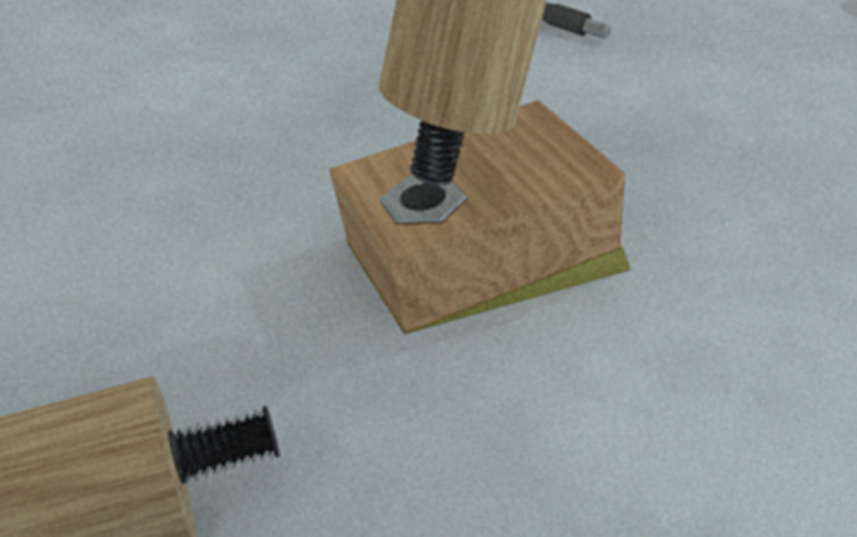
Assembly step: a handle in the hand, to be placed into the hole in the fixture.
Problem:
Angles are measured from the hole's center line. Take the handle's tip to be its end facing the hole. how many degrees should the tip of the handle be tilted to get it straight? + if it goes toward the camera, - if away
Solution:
-7°

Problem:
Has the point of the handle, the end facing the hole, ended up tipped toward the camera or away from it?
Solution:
Toward the camera

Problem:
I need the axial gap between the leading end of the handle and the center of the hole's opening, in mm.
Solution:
8 mm

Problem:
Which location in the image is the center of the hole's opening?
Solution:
(422,196)

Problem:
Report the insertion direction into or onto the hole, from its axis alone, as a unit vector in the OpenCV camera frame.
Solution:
[0.07, 0.68, 0.73]

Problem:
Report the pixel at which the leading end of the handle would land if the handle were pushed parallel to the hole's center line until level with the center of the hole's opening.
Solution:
(435,206)

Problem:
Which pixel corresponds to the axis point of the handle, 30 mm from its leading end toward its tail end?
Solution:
(463,34)

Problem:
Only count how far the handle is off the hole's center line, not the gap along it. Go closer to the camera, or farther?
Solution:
Farther.

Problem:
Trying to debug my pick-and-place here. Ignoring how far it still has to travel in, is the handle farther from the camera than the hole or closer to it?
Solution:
Closer

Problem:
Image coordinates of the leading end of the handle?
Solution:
(431,175)

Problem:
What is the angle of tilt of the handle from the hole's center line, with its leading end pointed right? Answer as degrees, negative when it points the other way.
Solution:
-20

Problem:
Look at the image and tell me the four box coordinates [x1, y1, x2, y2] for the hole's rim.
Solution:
[399, 183, 446, 211]

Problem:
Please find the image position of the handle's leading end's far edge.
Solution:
(429,165)

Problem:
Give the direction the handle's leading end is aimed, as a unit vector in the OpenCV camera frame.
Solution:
[-0.25, 0.76, 0.60]
